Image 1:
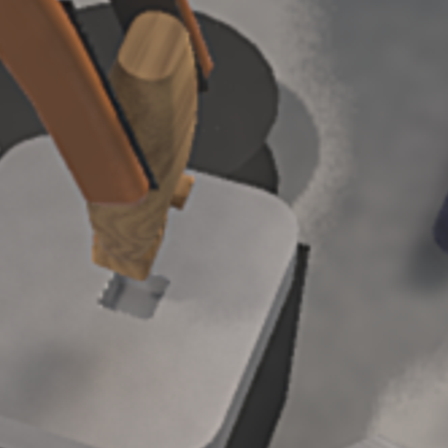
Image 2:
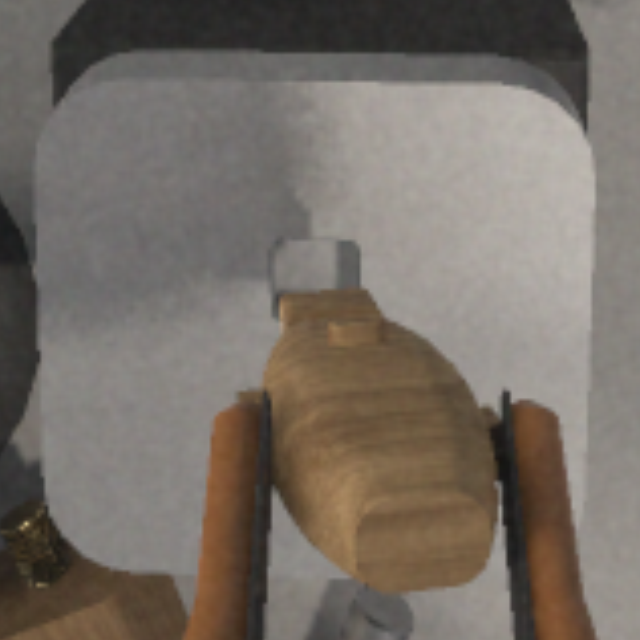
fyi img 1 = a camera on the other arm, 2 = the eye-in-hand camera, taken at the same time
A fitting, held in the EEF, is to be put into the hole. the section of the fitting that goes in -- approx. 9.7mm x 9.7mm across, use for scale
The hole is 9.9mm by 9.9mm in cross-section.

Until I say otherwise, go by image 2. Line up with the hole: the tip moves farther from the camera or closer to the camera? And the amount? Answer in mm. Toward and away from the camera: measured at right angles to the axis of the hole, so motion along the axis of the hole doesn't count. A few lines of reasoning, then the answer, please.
Image 2: tip at (326, 334), hole at (315, 281)
Image 1: tip at (127, 250), hole at (133, 291)
Let g be the gap along the axis, d the offset away from image 2's camera, and s the offset to the right in image 2
s ≈ 1.9 mm
In image 2 it looks 5.2 mm out along the axis: 0.42 g + 0.91 d - 0.01 s = 5.2
In image 1 it looks 7.0 mm out along the axis: 0.63 g + 0.4 d - 0.67 s = 7.0
Solving: g = 13.4 mm, d = -0.5 mm
Answer: 0.5 mm farther
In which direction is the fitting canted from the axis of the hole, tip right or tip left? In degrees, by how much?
9° left
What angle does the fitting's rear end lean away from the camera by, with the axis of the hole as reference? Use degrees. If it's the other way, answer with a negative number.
-11
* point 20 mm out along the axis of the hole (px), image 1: (129, 213)
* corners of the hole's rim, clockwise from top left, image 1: (118, 264), (170, 279), (149, 320), (96, 304)
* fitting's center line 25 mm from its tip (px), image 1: (137, 169)
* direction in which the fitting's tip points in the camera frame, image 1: [-0.13, 0.39, 0.91]
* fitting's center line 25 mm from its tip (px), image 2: (363, 414)
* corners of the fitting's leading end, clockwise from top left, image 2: (281, 294), (367, 287), (370, 374), (284, 382)
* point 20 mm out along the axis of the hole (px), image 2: (304, 366)
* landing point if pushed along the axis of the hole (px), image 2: (331, 281)
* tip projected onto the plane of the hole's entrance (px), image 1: (130, 299)
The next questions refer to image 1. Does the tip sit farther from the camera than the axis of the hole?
no
